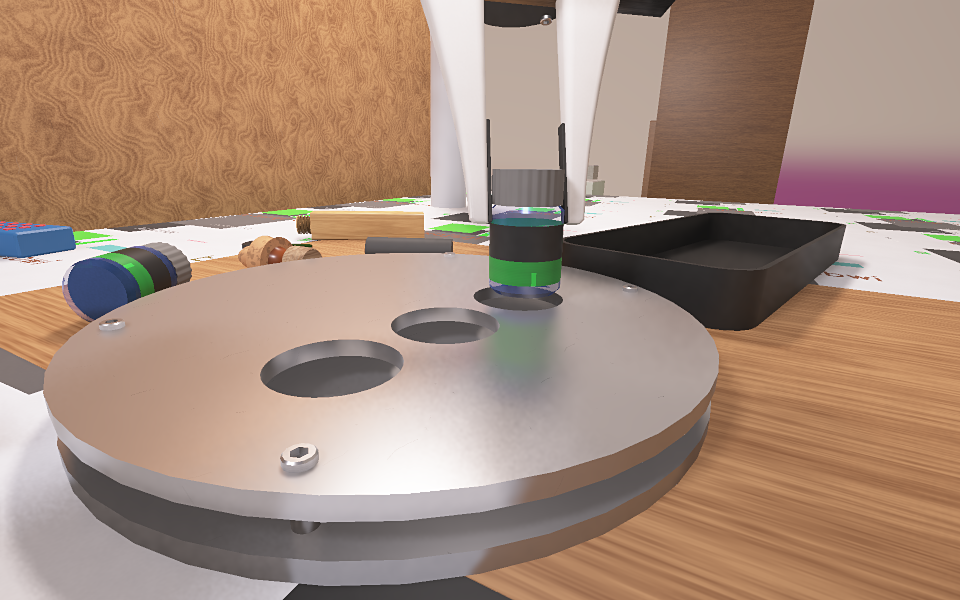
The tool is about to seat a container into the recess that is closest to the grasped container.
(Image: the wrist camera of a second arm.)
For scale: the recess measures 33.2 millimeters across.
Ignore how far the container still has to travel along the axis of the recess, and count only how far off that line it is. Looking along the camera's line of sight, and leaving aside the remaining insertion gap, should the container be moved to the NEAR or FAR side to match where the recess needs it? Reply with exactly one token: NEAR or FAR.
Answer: NEAR

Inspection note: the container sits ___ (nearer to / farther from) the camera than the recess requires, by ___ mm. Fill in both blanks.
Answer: Farther from, 3.4 mm

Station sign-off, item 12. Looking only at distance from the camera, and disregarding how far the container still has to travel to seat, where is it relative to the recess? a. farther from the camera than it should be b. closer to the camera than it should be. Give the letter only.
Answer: a

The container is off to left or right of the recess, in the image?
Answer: Right
